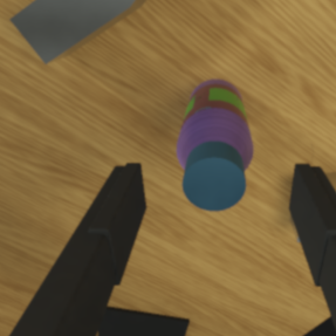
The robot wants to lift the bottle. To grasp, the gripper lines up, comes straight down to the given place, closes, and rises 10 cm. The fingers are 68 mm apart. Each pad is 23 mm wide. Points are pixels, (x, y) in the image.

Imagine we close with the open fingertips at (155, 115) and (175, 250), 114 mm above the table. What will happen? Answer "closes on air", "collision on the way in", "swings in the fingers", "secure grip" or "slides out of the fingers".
closes on air
